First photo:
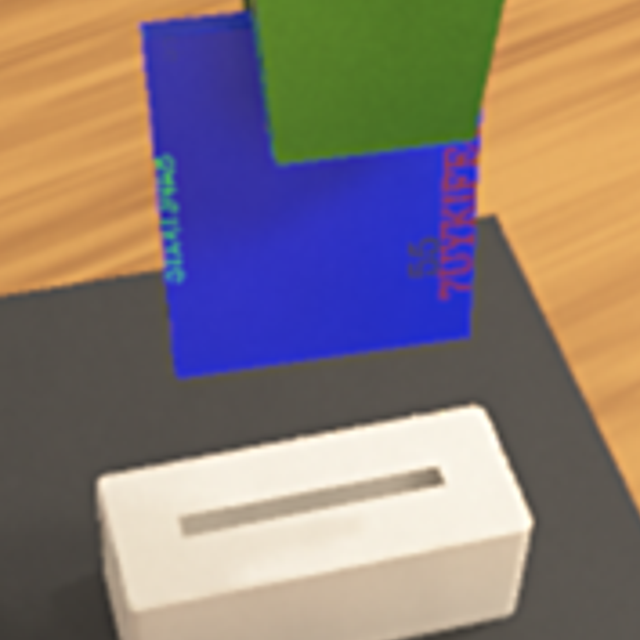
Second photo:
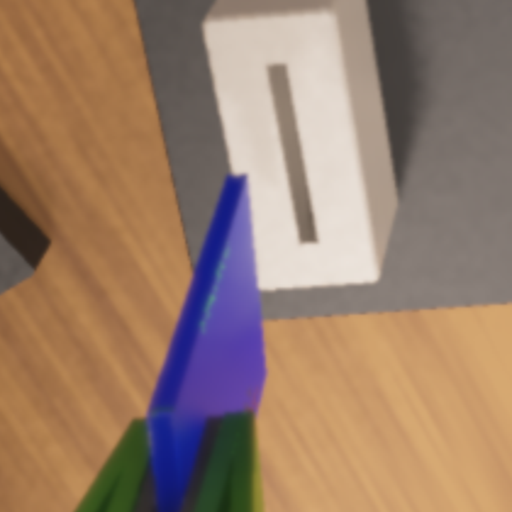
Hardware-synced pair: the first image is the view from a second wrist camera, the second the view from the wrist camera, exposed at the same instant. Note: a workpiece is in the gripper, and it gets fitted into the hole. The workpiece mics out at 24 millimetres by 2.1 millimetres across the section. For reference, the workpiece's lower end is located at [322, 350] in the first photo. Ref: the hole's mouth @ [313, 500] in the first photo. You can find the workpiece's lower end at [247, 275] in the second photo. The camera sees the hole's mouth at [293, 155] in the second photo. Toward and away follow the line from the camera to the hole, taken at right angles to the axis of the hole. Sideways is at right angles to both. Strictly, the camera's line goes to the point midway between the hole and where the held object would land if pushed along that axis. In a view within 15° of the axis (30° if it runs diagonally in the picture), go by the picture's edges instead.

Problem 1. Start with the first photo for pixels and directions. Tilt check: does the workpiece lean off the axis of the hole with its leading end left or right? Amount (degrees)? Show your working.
Leading end at [322, 350]
10 mm back along its center line: [320, 256]
If it were straight, that would be at [326, 262]
The difference has a component of 6.5 px left
At about 12.99 px/mm, that's 6.5 / 12.99 = 0.5 mm
Its tail end leans asin(0.5 / 10) = 3° that way, so its leading end points right
Final answer: 3° right

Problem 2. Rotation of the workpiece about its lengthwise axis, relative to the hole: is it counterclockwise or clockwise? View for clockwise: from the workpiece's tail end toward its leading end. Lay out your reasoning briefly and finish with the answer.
Across its leading end, its midline runs from [175, 371] to [466, 330]
Matched to the hole, that would run from [177, 379] to [462, 323]
So it's rolled about 5° clockwise
Final answer: Clockwise

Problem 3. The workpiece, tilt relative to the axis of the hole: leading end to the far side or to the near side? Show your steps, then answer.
If it were straight, the workpiece would be seen about 43° from end-on
It's seen about 47° from end-on
Its tail end leans 47 - 43 = 4° to the far side, so its leading end points to the near side
Final answer: Near side

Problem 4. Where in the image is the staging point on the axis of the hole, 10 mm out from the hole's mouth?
[317, 428]

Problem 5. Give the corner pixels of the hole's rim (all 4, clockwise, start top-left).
[177, 516], [438, 465], [446, 485], [183, 537]

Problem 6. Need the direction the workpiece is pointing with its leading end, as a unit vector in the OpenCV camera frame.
[0.00, 0.72, 0.70]

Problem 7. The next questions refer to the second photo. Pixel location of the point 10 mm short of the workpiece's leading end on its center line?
[228, 344]

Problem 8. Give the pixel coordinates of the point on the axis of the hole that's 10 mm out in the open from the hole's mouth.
[271, 212]

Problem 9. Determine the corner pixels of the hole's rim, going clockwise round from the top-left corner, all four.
[265, 64], [286, 63], [319, 243], [299, 244]

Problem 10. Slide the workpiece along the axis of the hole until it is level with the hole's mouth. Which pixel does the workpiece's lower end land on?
[293, 156]

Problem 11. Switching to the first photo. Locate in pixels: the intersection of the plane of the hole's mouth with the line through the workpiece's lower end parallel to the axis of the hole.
[315, 500]

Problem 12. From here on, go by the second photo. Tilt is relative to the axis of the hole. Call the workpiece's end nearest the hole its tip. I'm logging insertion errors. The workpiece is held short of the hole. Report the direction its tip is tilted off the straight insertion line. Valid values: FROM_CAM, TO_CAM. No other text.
FROM_CAM

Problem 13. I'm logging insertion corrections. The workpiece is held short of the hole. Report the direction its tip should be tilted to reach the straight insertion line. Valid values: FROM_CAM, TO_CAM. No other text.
TO_CAM
